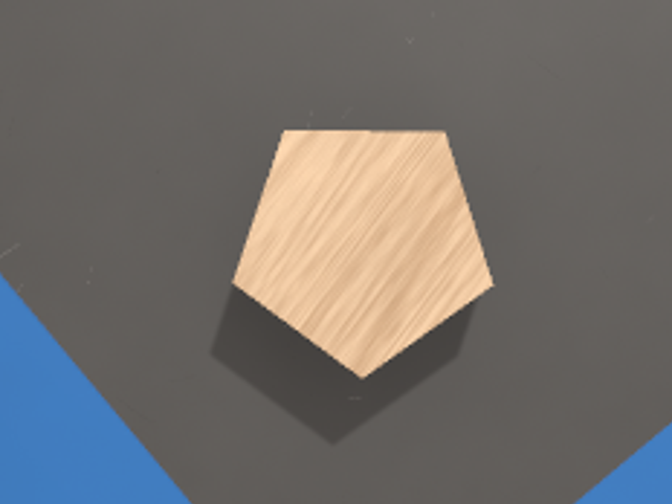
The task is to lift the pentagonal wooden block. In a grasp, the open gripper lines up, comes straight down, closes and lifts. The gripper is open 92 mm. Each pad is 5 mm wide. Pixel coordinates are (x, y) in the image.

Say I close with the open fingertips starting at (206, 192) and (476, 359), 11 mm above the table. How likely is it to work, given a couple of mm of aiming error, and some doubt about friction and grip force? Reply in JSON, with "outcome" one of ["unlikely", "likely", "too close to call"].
{"outcome": "likely"}
